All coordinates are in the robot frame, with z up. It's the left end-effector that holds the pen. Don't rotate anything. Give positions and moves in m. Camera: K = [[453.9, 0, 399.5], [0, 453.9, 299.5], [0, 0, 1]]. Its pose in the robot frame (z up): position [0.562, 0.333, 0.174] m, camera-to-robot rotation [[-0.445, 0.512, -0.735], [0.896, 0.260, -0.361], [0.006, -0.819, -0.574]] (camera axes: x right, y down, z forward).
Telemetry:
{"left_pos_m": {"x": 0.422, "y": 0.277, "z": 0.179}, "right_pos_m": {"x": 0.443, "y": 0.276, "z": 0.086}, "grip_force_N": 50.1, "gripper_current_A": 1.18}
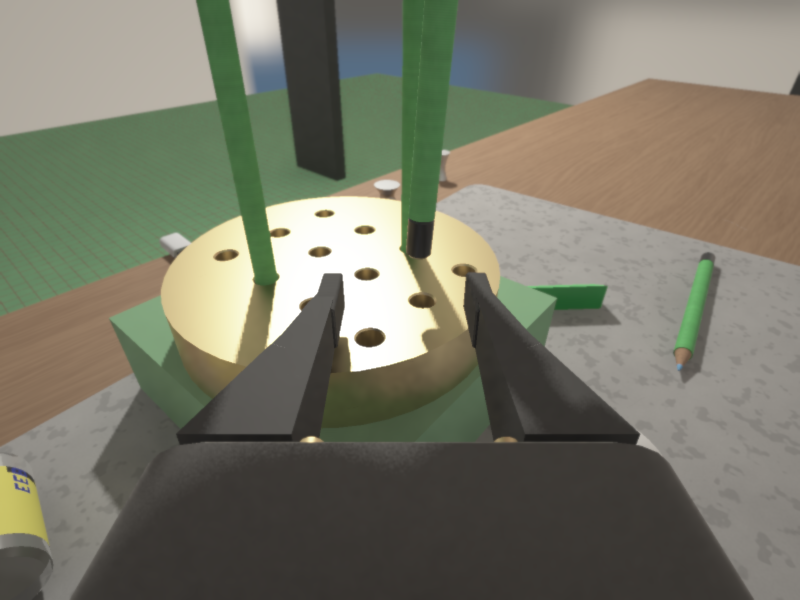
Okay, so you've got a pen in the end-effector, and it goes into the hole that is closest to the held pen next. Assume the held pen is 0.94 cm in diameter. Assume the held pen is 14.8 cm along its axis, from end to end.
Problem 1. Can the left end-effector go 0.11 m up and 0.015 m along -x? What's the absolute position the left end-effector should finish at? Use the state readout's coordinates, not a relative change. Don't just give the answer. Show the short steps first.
Now at {"x": 0.422, "y": 0.277, "z": 0.179}
Move by {"x": -0.015, "y": 0.000, "z": 0.110}
x: 0.422 - 0.015 = 0.407
y: 0.277 + 0.000 = 0.277
z: 0.179 + 0.110 = 0.289
So: {"x": 0.407, "y": 0.277, "z": 0.289}

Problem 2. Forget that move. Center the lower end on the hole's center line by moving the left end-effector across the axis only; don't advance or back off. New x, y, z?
{"x": 0.423, "y": 0.279, "z": 0.179}
